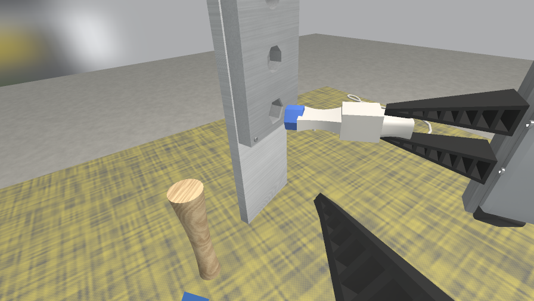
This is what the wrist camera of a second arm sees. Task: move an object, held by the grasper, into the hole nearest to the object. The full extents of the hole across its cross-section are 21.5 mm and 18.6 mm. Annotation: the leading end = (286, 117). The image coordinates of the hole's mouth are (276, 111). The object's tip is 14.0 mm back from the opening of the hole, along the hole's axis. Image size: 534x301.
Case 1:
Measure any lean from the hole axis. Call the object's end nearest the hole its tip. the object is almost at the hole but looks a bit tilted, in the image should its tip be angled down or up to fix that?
its tip should be angled up.
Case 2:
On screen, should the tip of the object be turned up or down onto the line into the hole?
up
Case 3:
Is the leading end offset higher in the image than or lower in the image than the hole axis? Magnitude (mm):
Lower, 3 mm
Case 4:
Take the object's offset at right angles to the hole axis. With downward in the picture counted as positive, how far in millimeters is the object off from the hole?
+3 mm
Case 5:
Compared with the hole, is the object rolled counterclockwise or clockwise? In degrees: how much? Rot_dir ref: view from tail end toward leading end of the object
Clockwise, 2°
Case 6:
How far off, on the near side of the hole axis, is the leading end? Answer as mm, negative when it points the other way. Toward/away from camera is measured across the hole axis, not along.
+5
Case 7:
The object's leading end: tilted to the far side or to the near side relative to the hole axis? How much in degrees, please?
Near side, 18°
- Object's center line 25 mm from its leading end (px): (316, 118)
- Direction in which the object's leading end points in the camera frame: [-0.97, -0.09, 0.24]
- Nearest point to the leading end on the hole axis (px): (289, 114)
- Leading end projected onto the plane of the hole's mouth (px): (272, 113)
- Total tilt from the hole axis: 21°
